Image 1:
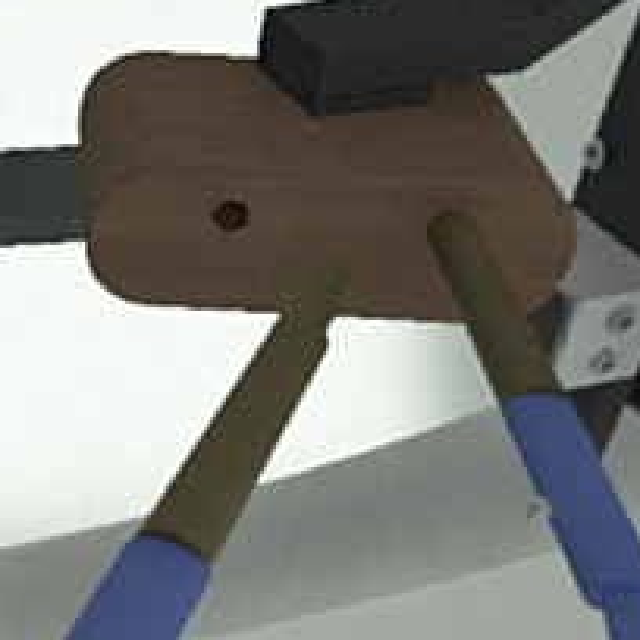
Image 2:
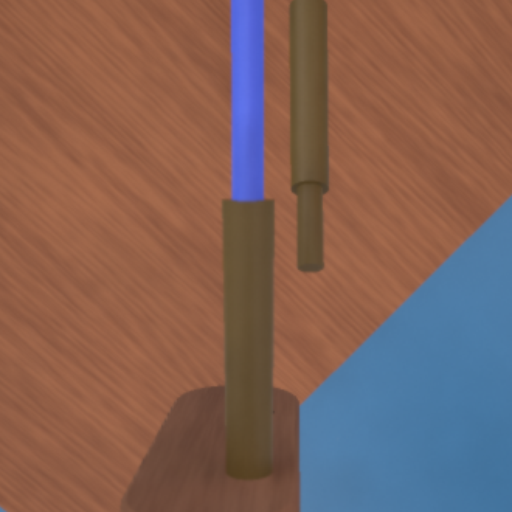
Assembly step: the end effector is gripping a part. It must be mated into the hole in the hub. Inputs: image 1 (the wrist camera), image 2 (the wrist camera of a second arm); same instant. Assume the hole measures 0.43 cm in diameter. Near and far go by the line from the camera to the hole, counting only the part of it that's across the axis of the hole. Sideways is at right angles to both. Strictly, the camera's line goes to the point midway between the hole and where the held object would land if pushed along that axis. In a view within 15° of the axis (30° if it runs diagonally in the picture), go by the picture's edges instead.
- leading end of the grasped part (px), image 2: (310, 268)
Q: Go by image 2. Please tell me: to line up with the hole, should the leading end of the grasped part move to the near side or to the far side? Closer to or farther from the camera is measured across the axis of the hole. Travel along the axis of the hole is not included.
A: far side
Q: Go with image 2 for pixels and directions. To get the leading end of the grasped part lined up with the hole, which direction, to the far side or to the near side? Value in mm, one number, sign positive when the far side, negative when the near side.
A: 7
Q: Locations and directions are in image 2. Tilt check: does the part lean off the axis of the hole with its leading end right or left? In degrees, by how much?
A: left, 0.3°
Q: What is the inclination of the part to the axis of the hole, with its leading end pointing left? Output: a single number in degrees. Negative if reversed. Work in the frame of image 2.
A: 0.3
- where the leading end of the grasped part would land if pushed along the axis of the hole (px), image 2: (310, 425)
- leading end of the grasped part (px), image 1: (338, 274)
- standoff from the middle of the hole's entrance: 22 mm
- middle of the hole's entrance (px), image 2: (259, 411)
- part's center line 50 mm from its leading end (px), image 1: (140, 607)
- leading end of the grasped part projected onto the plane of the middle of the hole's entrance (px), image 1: (300, 162)
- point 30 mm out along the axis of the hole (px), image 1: (268, 378)
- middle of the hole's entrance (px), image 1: (230, 216)
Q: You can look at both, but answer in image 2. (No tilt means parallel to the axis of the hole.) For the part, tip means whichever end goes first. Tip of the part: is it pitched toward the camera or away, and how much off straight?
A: Toward, 26.7°
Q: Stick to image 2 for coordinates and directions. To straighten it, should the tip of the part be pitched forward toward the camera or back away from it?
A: The tip should be pitched back away from the camera.
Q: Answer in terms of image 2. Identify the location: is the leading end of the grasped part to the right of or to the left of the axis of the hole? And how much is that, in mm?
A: right, 7 mm
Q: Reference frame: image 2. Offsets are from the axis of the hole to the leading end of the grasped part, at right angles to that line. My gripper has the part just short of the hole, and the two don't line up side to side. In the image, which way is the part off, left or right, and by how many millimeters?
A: Right, 7 mm
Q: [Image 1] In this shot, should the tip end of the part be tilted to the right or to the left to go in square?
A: It should be tilted to the left.
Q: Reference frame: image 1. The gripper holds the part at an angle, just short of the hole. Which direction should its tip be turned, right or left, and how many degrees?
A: Left, 24.5 degrees
